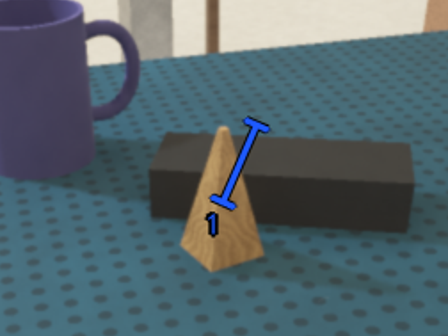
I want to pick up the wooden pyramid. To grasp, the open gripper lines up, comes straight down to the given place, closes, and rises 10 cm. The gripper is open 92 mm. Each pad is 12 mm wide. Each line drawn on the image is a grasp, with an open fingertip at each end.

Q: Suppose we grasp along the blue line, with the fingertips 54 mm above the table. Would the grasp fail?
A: Yes
